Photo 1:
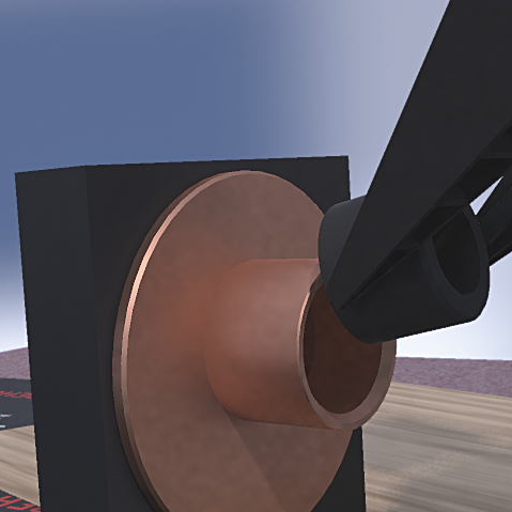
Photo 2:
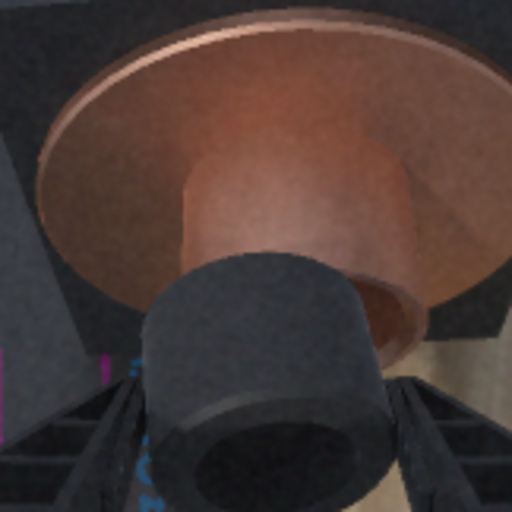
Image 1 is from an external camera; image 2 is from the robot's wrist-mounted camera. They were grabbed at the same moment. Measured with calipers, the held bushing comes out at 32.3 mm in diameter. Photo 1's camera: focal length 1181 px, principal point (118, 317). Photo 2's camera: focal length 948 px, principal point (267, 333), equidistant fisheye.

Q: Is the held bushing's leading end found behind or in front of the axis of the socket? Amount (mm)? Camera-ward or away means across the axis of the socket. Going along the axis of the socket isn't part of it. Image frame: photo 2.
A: 17.6 mm in front

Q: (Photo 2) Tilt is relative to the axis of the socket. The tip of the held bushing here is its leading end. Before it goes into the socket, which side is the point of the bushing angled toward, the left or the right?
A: It's angled toward the left.

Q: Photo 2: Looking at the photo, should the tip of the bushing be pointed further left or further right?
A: It should be pointed further right.

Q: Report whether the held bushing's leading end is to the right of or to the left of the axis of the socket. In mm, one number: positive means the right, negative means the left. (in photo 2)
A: -7.9

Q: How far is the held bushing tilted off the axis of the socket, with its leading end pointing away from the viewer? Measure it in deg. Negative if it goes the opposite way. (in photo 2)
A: +13

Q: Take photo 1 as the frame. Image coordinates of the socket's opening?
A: (350, 344)

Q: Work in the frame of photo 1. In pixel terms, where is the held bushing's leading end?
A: (358, 273)

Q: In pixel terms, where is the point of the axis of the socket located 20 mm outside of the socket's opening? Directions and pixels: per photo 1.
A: (426, 347)

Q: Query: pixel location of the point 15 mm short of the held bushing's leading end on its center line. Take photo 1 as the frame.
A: (419, 256)

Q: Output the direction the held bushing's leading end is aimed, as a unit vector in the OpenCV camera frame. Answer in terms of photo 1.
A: [-0.74, 0.22, 0.64]

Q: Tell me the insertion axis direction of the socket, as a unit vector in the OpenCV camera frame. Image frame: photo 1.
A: [-0.70, -0.02, 0.71]

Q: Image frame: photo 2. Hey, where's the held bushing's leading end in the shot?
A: (253, 334)

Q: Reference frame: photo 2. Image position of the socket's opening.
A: (305, 335)

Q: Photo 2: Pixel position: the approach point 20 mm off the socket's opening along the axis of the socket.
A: (312, 449)

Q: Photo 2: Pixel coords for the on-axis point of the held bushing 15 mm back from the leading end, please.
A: (267, 417)

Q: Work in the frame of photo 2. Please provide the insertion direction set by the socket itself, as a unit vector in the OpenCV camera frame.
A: [-0.04, -0.88, 0.48]

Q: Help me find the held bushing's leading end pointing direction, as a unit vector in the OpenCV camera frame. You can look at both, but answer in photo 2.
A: [-0.13, -0.74, 0.66]

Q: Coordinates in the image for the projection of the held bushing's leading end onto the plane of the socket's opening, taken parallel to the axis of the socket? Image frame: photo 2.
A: (252, 282)

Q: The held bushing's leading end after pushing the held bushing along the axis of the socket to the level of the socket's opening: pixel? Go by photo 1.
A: (326, 273)
